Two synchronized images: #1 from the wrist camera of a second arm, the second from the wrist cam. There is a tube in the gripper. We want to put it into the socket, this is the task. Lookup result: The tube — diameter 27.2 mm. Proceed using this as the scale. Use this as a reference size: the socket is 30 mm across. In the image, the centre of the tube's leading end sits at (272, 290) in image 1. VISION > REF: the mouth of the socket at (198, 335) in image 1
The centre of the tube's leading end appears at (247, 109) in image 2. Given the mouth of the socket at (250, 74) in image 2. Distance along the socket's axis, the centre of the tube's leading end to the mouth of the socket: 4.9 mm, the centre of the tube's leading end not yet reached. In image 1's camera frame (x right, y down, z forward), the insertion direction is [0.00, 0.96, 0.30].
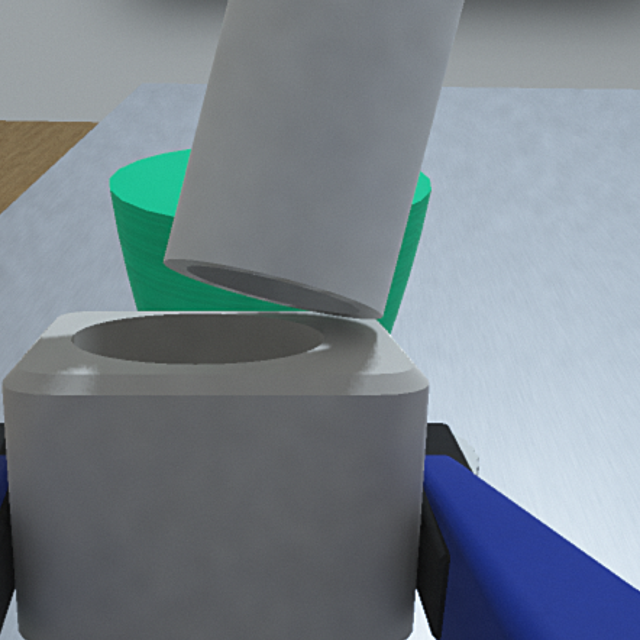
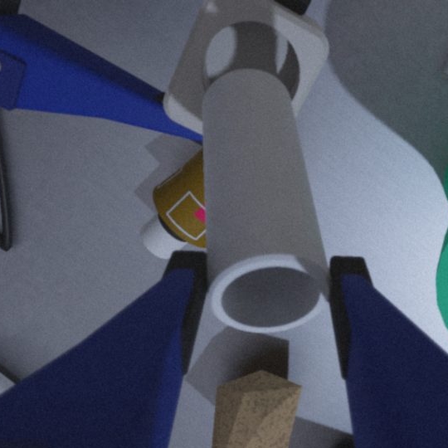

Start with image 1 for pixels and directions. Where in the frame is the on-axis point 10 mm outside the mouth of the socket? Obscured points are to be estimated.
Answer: (197, 251)
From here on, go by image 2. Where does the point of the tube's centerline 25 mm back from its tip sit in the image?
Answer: (253, 161)
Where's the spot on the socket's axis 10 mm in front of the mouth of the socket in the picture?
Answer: (249, 81)
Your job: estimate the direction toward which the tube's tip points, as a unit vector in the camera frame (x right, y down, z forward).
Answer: [-0.11, -0.73, 0.67]
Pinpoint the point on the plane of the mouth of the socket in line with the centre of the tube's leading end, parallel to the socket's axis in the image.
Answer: (247, 105)
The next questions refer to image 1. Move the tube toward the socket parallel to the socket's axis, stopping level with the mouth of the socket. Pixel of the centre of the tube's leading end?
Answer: (271, 330)
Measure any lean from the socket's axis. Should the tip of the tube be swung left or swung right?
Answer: It should be swung right.
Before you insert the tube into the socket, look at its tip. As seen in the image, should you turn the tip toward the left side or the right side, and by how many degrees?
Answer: The right side, 14 degrees
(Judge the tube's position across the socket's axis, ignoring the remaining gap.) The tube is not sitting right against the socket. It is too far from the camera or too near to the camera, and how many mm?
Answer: Too far from the camera, by 4 mm.
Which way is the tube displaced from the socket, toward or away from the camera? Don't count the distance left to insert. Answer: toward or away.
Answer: away
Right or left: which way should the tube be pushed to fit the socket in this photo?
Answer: It should be pushed to the left.
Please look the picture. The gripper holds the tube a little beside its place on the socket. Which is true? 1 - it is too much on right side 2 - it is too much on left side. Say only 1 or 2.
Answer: 1
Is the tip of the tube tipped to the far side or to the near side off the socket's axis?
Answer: Near side
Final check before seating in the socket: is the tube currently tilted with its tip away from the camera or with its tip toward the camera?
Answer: It is tilted with its tip 15° toward the camera.
